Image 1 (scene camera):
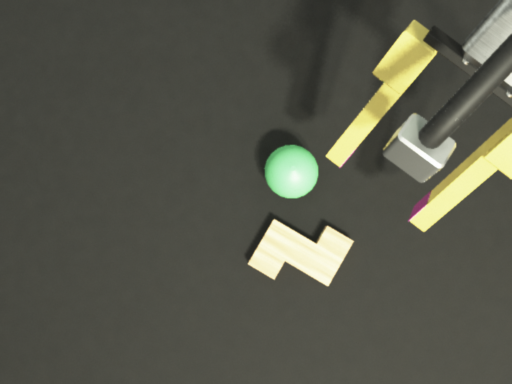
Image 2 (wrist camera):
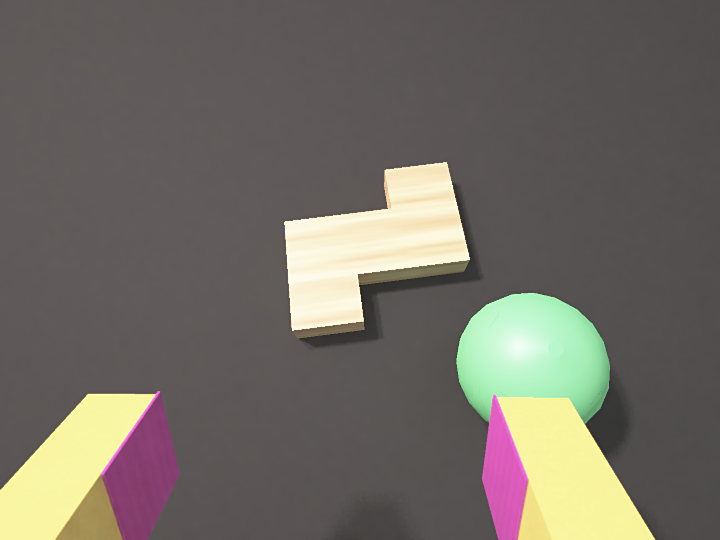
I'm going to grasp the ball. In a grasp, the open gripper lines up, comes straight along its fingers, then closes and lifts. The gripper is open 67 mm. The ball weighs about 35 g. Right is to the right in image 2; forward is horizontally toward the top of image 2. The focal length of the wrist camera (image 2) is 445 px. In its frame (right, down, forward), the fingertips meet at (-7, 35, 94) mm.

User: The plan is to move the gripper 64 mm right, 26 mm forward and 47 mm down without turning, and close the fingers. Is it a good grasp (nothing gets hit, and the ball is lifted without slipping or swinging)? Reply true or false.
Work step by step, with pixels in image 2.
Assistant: Open fingertips: (434, 355) and (643, 356)
Their height above the table: 32 mm
Way in: clear.
The fingers overlap it by 19 mm from their tips.
Width at the pads: 46 mm
Once gripped, the pads press on it about 15° from head-on.
Weight: about 35 g
Center of mass: (529, 364)
The pads can hold that.
Answer: true
